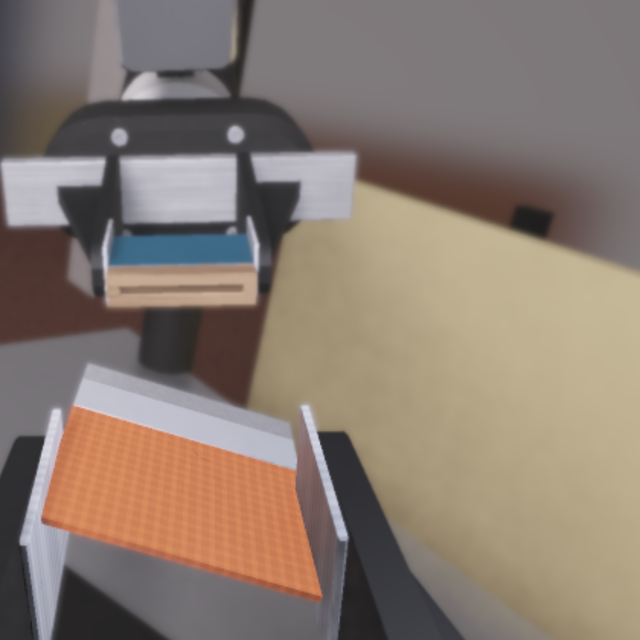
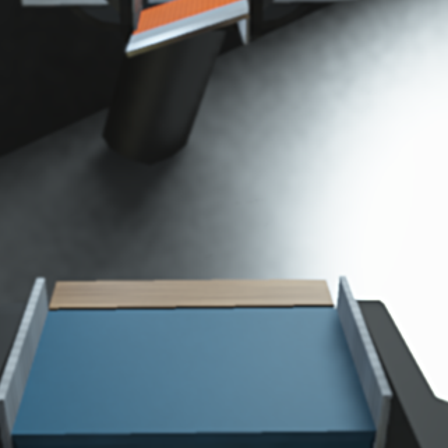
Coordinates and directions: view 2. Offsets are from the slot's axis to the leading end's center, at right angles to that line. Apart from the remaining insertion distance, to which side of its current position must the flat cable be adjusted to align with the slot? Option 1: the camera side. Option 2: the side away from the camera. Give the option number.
2
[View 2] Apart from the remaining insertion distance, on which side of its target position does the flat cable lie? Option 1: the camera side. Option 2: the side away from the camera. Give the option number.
1
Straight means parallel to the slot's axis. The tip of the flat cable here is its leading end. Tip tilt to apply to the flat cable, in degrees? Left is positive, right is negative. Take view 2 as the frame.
-3°
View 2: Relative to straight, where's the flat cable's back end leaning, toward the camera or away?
It's leaning toward the camera.
